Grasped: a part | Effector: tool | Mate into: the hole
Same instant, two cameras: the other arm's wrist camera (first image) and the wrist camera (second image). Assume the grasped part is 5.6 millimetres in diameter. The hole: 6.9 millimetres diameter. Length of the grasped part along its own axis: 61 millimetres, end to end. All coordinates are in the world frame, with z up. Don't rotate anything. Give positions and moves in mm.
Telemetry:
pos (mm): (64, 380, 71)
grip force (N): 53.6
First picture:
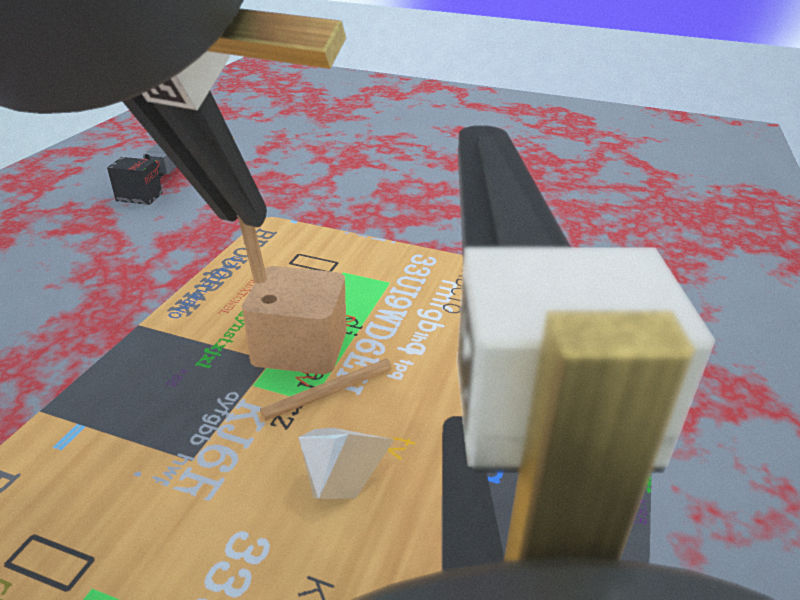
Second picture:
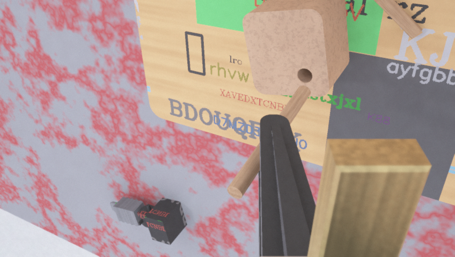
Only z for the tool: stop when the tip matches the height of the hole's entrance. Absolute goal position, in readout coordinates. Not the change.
(64, 380, 58)
